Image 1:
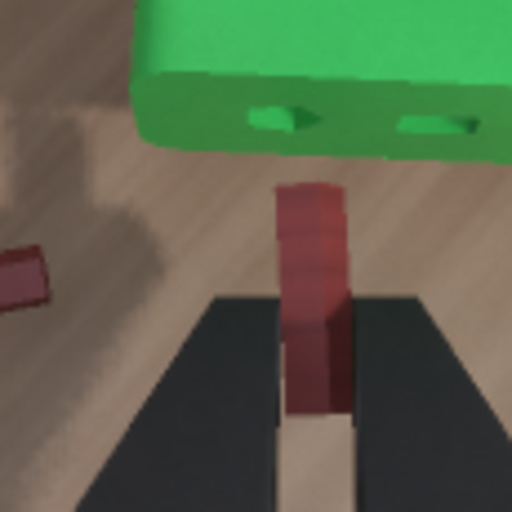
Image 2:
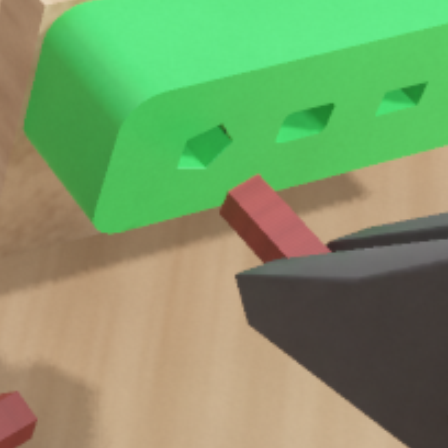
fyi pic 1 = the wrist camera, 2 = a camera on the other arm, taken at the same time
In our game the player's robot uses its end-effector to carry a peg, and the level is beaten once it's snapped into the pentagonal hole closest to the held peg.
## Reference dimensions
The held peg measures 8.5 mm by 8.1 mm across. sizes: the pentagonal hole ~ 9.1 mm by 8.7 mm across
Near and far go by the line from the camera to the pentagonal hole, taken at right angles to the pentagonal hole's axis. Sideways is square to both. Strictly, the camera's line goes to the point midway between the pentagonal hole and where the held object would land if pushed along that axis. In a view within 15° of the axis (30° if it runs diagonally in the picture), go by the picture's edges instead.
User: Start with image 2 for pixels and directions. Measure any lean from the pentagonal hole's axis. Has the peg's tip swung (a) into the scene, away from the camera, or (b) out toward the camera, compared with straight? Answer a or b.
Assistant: b
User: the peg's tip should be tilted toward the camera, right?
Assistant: no
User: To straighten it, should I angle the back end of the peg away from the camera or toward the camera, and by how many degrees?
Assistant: Toward the camera, 6.4 degrees
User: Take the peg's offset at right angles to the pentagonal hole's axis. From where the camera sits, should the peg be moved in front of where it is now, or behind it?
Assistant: in front
